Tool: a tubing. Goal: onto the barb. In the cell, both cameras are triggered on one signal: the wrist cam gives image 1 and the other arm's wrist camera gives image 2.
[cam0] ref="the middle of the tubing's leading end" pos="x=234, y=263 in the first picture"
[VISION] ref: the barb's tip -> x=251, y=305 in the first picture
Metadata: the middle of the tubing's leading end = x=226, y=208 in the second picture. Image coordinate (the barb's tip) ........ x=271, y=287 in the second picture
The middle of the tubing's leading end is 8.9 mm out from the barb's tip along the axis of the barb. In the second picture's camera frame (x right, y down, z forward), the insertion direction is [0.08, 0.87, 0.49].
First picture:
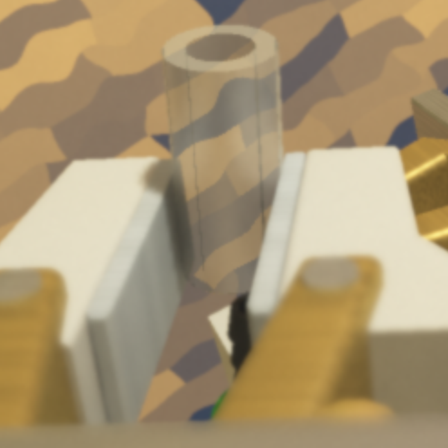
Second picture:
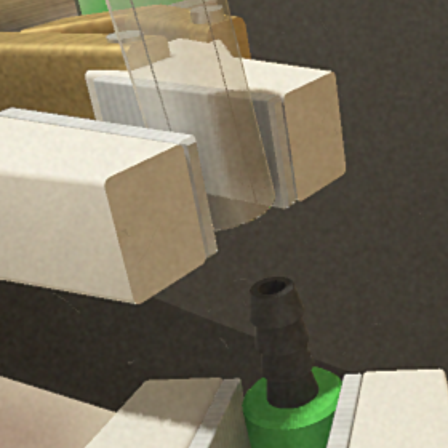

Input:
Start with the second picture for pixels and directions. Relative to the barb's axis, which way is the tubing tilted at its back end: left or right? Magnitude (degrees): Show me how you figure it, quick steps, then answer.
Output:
Leading end at x=226, y=208
20 mm back along its center line: x=175, y=27
If it were straight, that would be at x=186, y=24
The difference has a component of 11.7 px left
At about 10.42 px/mm, that's 11.7 / 10.42 = 1.1 mm
Its back end leans asin(1.1 / 20) = 3° that way, so its leading end points right
Answer: left, 3 degrees
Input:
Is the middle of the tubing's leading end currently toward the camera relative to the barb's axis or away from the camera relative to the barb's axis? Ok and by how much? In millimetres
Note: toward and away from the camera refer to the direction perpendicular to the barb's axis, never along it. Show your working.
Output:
The second picture: leading end at x=226, y=208, barb at x=271, y=287
The first picture: leading end at x=234, y=263, barb at x=251, y=305
Let g be the gap along the axis, d the offset away from the second picture's camera, and s the offset to the right in the second picture
s ≈ -3.1 mm
In the second picture it looks 9.5 mm out along the axis: 0.88 g + 0.47 d + 0.01 s = 9.5
In the first picture it looks -1.3 mm across the axis (right is positive): -0.85 d - 0.53 s = -1.3
Solving: g = 9.0 mm, d = 3.5 mm
Answer: away, 3.5 mm
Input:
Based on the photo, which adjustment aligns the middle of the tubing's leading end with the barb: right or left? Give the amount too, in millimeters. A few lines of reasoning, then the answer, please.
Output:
Leading end at x=226, y=208, barb at x=271, y=287
Gap along the axis ≈ 8.9 mm
Pushed straight on, it lands at x=241, y=278
Its miss has a component of 28.0 px left
Scale that way ≈ 8.98 px/mm
Offset = 28.0 / 8.98 = 3.1 mm
Answer: right, 3.1 mm
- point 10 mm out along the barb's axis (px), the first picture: x=243, y=230
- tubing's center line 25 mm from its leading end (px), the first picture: x=220, y=50
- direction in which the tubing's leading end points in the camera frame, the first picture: [-0.01, 0.91, 0.41]
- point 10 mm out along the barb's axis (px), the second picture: x=255, y=206
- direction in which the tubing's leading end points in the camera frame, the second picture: [0.13, 0.85, 0.52]
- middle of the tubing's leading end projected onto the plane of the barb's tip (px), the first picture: x=242, y=331
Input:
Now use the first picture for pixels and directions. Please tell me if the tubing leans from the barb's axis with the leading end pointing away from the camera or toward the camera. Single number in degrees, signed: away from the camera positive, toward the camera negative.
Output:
+2
